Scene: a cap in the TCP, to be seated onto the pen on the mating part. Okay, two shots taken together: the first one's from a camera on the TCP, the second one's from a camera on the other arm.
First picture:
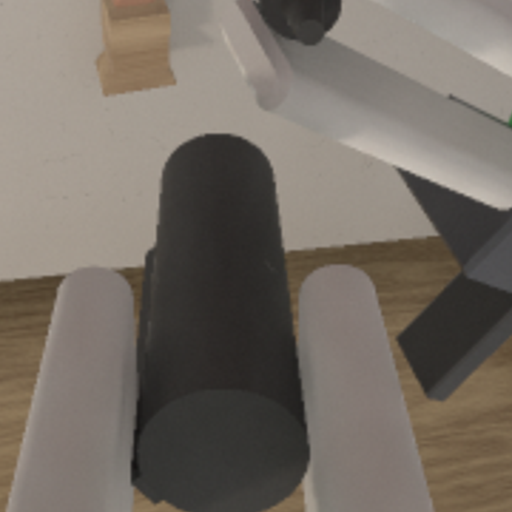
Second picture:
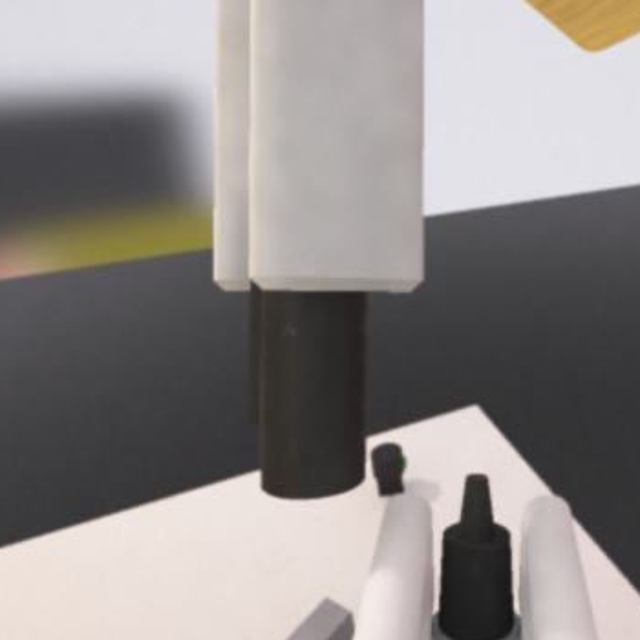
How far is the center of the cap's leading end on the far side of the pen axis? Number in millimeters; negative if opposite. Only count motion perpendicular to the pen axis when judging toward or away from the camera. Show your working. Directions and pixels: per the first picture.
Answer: The first picture: leading end at (217, 181), pen at (310, 32)
The second picture: leading end at (314, 481), pen at (476, 477)
Let g be the gap along the axis, d the offset away from the first picture's camera, and s the offset to the right in the first picture
s ≈ -13.8 mm
In the first picture it looks 15.5 mm out along the axis: 0.43 g + 0.89 d + 0.14 s = 15.5
In the second picture it looks -0.8 mm out along the axis: 0.95 g - 0.22 d - 0.24 s = -0.8
Solving: g = 0.2 mm, d = 19.5 mm
Answer: 19.5
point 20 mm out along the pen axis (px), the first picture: (333, 117)
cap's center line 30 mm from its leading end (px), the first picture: (221, 365)
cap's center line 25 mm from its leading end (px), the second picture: (315, 310)
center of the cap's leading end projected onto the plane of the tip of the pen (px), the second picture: (314, 482)
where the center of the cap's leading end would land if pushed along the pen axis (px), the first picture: (217, 180)
